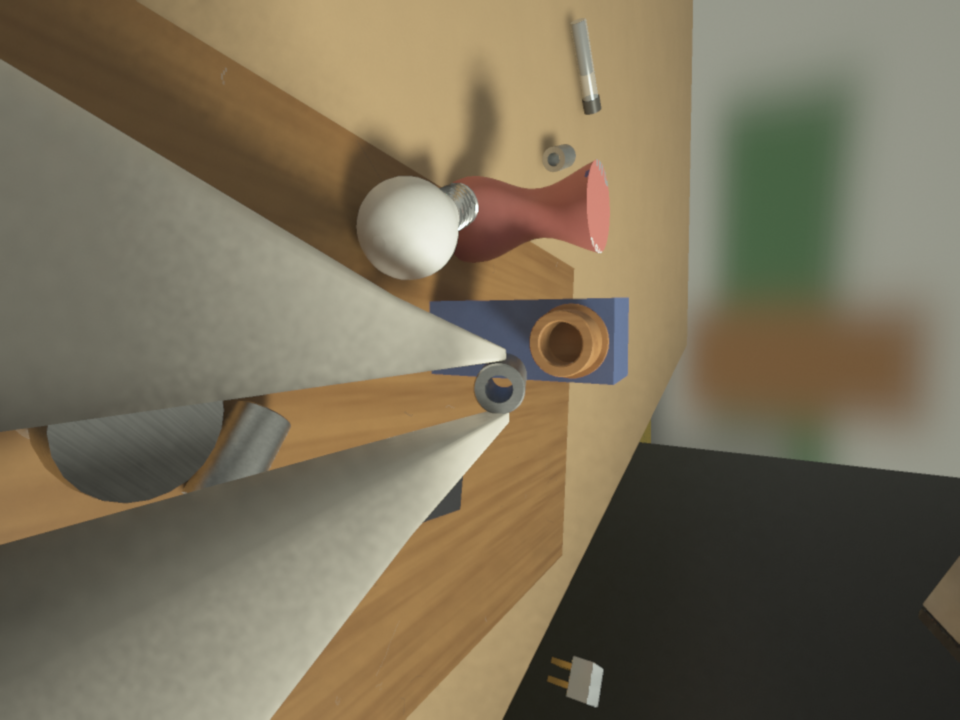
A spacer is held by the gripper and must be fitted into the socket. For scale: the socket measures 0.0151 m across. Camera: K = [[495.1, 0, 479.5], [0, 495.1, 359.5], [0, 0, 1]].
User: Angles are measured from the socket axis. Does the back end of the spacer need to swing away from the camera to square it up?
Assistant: Yes

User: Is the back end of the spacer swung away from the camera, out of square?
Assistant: No

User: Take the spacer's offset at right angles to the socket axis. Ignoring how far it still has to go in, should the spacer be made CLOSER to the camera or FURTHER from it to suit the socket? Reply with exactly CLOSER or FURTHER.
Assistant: CLOSER

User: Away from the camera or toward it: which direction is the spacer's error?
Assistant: Away from the camera.

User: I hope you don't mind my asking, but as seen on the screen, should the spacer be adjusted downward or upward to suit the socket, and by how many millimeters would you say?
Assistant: Upward, 4.7 mm

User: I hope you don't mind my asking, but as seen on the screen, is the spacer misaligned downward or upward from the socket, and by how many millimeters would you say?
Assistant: Downward, 4.7 mm

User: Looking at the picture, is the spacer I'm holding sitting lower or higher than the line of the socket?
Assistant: lower

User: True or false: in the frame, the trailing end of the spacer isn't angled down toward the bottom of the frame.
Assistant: False
